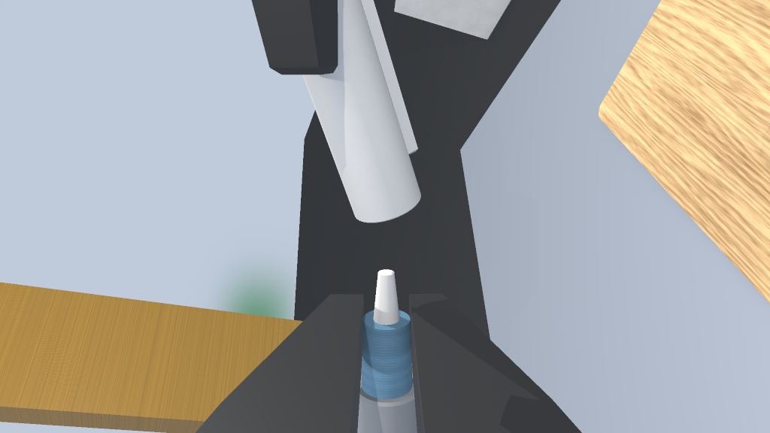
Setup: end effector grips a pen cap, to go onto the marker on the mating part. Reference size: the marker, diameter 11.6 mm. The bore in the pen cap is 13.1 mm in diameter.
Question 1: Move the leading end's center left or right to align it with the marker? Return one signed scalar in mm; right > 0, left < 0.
-0.5

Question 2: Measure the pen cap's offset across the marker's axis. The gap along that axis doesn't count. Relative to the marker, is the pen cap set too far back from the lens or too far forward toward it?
Too far back from the lens, 6.3 mm.

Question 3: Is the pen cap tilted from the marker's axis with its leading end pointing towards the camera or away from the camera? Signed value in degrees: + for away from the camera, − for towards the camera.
+10

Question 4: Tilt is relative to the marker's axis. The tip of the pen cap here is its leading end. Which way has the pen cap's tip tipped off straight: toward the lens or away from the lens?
Away from the lens, by 10°.
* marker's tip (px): [386, 272]
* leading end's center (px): [387, 205]
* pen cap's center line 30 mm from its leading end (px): [343, 73]
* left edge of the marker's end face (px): [378, 272]
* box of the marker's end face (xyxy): [378, 269, 394, 275]
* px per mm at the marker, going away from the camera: 1.8
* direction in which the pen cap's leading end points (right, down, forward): [0.29, 0.85, 0.43]
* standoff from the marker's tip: 13.1 mm
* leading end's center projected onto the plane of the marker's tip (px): [388, 261]
